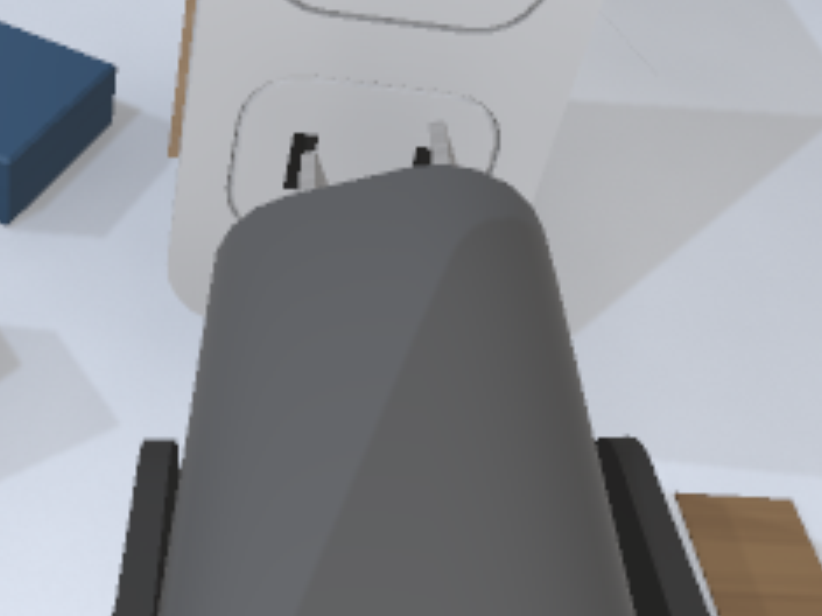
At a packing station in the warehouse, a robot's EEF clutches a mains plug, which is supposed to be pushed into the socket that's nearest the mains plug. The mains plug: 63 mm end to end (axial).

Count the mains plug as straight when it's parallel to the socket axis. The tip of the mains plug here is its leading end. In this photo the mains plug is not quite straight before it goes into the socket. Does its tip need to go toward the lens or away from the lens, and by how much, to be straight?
Toward the lens, 5°

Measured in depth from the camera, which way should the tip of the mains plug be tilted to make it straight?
Toward the camera

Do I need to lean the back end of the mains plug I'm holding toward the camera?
No.

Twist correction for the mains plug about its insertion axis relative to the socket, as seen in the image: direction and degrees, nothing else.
clockwise 26°

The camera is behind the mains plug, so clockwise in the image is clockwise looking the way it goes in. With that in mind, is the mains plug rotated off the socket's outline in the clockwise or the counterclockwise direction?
It's rotated off in the counterclockwise direction.

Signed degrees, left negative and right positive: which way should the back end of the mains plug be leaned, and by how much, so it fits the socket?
+3°

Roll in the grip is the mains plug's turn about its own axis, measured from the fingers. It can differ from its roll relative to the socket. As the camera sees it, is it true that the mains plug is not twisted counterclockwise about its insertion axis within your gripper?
No

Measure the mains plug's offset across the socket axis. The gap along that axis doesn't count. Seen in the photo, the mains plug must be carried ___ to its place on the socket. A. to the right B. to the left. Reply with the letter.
B

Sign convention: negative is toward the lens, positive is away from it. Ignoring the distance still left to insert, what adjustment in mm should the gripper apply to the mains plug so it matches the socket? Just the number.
4.6

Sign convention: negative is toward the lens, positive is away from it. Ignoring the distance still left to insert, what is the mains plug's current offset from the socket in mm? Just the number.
-4.6
